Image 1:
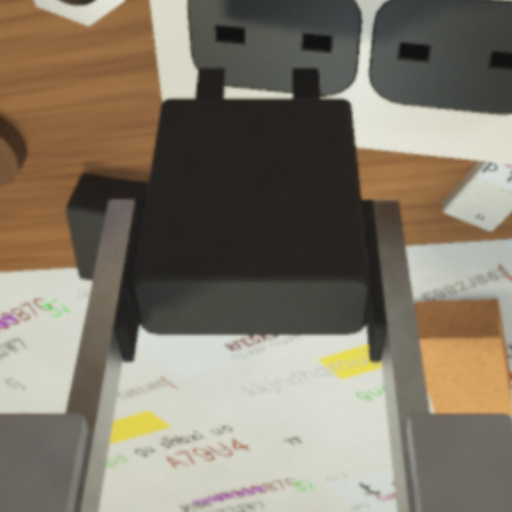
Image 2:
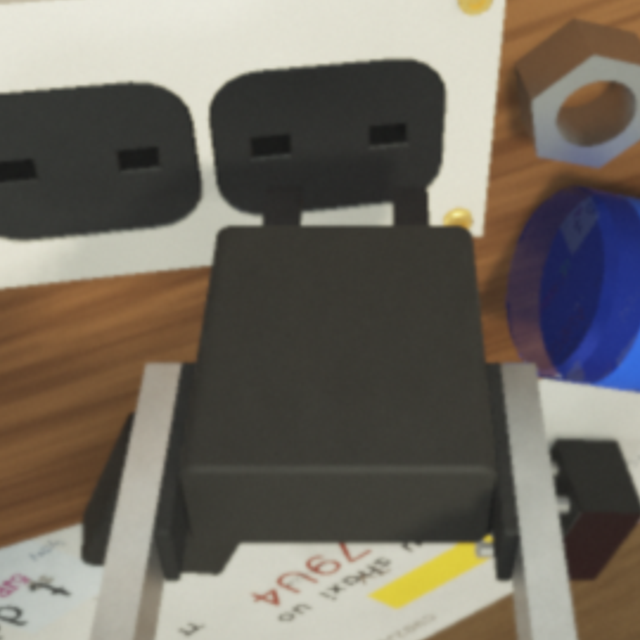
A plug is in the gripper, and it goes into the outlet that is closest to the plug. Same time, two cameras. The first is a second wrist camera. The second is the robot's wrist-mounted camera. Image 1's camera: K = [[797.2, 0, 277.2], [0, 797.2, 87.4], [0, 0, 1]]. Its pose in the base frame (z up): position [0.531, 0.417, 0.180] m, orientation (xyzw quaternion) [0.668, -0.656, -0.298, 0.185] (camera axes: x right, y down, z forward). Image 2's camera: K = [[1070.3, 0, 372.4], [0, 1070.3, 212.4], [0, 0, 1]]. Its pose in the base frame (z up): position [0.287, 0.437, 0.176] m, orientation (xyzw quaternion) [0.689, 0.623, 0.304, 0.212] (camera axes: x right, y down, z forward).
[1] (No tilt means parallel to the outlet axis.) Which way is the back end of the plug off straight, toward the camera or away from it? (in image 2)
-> Toward the camera, by 2°.
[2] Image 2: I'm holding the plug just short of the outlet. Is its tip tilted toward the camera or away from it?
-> Away from the camera.
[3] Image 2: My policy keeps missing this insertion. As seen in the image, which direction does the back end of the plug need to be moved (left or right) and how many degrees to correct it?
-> Right, 9 degrees
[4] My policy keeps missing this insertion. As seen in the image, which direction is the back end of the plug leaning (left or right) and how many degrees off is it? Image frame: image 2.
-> Left, 9 degrees
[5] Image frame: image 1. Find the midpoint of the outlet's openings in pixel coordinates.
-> (273, 39)
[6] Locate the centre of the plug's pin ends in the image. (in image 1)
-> (258, 73)
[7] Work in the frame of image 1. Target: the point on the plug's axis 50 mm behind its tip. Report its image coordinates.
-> (253, 244)
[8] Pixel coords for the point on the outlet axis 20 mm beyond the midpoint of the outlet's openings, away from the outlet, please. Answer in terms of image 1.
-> (259, 90)
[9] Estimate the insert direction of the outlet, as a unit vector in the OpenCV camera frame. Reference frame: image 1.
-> [0.16, -0.64, 0.75]
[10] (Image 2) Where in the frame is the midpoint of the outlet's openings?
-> (330, 141)
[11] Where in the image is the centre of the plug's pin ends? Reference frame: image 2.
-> (347, 192)
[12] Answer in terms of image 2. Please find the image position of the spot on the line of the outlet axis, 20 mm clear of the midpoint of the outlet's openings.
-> (344, 214)
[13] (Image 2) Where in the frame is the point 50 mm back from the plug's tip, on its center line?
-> (340, 422)
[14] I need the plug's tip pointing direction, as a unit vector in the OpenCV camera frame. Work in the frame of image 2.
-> [0.00, -0.66, 0.75]
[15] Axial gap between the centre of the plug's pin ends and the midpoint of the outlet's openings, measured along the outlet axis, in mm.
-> 14.3 mm
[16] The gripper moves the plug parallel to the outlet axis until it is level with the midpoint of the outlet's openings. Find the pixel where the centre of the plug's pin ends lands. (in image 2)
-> (336, 142)
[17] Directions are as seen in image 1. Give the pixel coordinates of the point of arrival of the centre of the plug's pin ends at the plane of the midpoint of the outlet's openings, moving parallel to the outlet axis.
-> (268, 37)
